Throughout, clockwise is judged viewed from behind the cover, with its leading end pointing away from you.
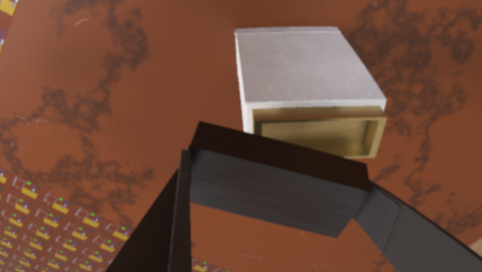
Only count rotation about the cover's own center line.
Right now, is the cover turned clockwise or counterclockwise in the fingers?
counterclockwise
